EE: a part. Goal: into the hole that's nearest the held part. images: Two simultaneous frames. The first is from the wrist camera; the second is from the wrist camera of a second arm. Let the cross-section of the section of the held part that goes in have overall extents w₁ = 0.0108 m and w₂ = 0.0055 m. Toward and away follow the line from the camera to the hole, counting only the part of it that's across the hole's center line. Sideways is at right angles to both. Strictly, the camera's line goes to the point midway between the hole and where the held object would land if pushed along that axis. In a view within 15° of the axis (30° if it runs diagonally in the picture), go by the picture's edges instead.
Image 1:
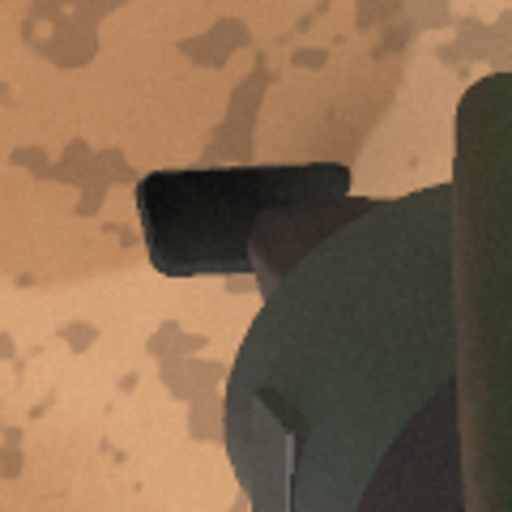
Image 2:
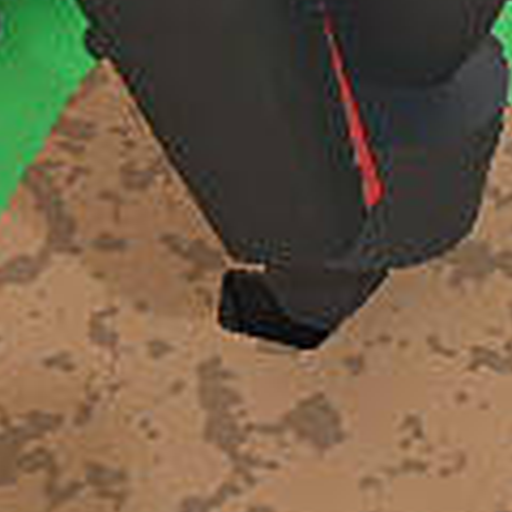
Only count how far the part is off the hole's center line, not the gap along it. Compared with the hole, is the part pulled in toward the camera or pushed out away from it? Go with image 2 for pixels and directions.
Pulled in
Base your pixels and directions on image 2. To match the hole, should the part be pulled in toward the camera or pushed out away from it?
Pushed out
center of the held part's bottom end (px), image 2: (313, 314)
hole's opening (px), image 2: (279, 310)
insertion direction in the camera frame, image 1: [-0.24, -0.42, 0.88]
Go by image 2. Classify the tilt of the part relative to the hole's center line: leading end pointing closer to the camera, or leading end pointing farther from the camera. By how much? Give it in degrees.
3° closer
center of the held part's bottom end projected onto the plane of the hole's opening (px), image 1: (296, 218)
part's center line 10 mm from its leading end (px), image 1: (384, 307)
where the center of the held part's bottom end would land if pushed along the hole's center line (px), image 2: (313, 319)
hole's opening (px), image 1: (240, 220)
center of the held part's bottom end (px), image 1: (300, 224)
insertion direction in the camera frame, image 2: [-0.01, 0.54, 0.84]
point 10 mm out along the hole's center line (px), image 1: (290, 326)
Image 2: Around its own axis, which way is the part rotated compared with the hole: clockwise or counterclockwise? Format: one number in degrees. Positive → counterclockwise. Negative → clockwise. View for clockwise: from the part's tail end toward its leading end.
4
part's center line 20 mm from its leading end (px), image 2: (339, 143)
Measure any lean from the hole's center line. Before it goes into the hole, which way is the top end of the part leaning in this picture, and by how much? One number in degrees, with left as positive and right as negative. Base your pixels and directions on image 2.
-11°
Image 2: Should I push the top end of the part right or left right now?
Left
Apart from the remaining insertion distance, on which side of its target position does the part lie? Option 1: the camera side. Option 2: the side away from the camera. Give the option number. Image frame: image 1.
2
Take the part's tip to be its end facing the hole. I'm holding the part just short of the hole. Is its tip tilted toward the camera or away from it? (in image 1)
Away from the camera.
